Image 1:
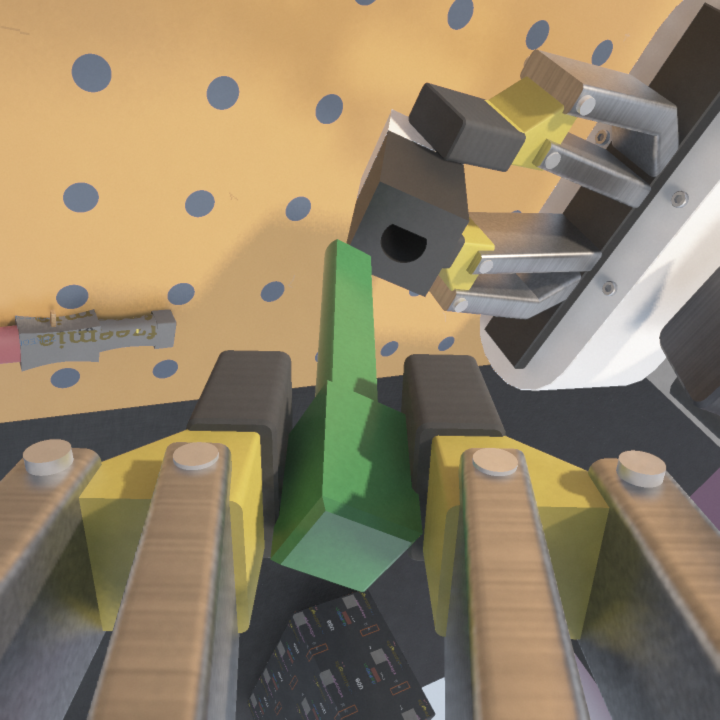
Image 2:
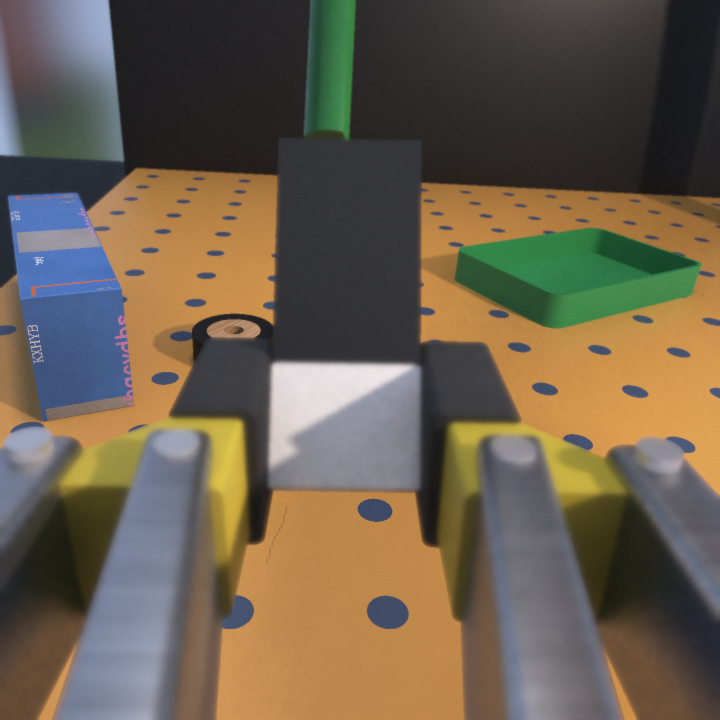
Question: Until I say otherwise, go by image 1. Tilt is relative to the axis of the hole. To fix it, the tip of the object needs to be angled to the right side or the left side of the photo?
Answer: It needs to be angled to the right side.
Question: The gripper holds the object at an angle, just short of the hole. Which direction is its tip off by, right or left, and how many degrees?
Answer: Left, 6 degrees
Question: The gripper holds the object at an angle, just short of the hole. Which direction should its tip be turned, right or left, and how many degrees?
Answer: Right, 6 degrees
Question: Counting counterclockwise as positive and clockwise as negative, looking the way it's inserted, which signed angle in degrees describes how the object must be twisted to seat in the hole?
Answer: 7°
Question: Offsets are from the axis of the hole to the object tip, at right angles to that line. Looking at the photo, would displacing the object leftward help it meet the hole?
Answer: No
